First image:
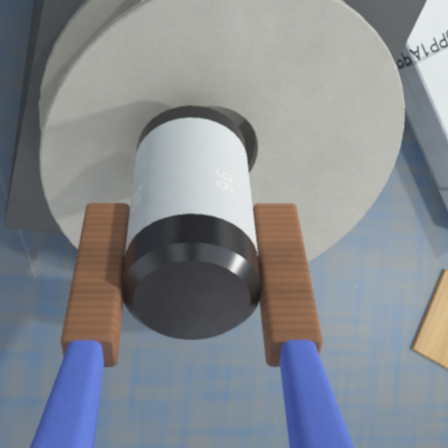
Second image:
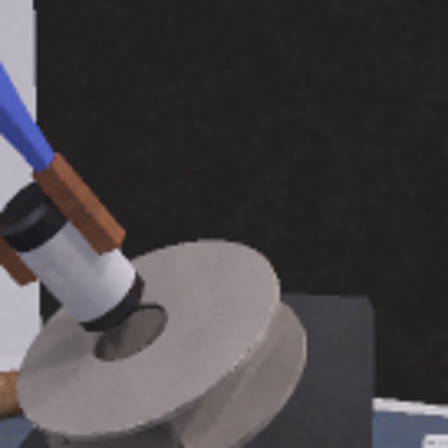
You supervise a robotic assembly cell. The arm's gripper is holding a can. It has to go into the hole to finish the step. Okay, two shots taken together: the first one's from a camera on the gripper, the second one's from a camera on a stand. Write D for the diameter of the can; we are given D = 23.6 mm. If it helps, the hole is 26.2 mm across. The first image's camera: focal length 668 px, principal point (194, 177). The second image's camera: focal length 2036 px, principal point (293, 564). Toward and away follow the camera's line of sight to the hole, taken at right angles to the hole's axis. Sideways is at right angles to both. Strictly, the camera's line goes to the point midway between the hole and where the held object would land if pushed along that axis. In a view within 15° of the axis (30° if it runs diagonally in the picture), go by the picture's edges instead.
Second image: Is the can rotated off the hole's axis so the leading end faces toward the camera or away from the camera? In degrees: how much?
4 degrees toward
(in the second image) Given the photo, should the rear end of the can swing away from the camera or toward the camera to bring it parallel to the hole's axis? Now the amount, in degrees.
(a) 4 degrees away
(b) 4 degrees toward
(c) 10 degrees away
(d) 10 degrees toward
b
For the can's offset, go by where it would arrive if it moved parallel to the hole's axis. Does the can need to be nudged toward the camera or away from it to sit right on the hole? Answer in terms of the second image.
Toward it
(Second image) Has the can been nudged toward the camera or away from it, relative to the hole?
Away from it
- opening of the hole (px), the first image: (203, 155)
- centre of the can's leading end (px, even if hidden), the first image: (191, 146)
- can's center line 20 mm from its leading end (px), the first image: (191, 205)
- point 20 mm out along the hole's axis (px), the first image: (222, 207)
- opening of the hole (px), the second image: (128, 331)
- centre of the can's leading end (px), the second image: (117, 308)
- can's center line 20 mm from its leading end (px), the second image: (77, 262)
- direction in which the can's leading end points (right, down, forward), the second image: [0.55, 0.62, 0.56]
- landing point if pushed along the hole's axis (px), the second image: (124, 320)
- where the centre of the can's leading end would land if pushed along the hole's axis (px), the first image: (187, 134)
